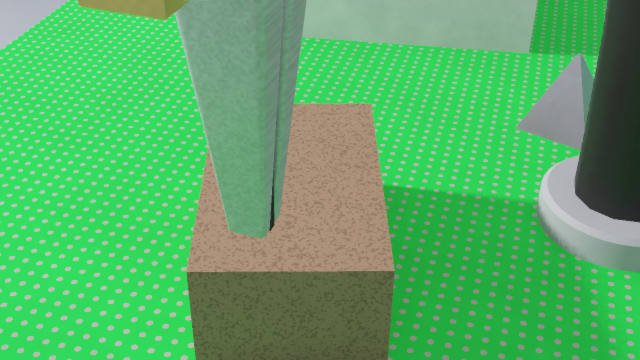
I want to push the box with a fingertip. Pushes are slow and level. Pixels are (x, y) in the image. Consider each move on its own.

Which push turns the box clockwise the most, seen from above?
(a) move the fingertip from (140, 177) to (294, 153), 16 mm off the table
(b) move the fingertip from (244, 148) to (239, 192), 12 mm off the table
(a)

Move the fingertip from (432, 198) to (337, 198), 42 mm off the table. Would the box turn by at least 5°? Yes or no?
No

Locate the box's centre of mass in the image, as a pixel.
(292, 219)
